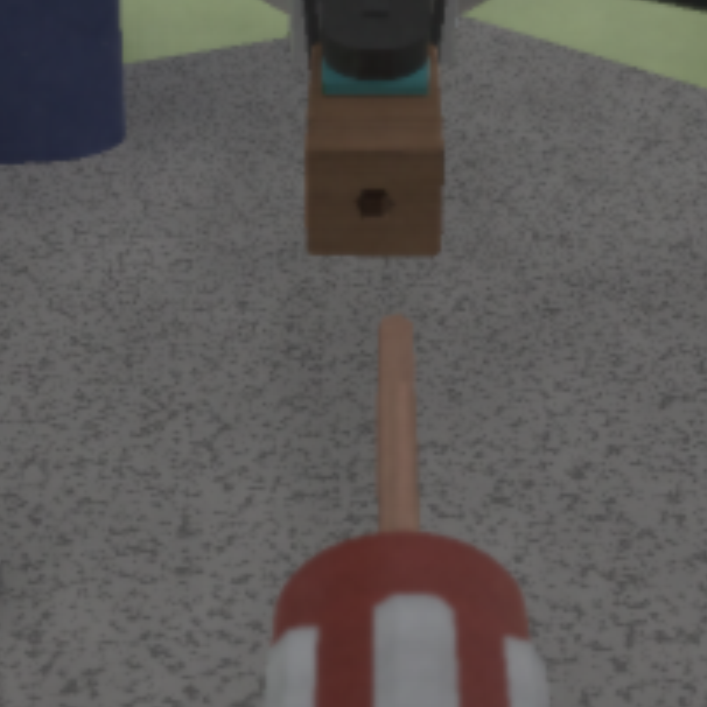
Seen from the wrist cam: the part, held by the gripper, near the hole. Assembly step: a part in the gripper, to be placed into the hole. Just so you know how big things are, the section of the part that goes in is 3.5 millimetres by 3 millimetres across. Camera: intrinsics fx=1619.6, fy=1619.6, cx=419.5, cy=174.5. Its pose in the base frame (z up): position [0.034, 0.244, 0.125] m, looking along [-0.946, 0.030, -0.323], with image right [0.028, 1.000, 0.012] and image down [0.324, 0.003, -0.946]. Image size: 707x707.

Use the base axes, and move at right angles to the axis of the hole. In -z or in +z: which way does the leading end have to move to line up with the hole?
-z
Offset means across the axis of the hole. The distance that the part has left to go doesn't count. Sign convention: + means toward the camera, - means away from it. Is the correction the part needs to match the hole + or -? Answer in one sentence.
The correction is -.
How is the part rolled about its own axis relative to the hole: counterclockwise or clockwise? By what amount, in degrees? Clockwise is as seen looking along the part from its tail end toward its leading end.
Unclear from this view: somewhere between 8° clockwise and 23° counterclockwise. I'd look again from closer, or from another side.
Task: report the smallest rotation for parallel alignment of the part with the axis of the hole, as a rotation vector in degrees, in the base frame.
[0, 0, 0]
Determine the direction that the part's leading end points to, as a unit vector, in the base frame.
[-0.97, 0.00, 0.24]
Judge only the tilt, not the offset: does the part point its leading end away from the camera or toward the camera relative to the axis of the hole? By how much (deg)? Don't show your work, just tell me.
0°
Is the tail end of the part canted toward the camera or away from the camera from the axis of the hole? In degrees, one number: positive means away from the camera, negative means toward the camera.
0
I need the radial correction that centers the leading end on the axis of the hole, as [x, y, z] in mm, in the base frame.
[-0.7, -2.0, -2.9]
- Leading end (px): (395, 326)
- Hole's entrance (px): (374, 204)
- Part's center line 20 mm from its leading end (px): (397, 474)
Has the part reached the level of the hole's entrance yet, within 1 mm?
No
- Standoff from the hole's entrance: 25.2 mm
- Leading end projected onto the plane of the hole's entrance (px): (392, 181)
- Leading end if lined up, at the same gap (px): (374, 351)
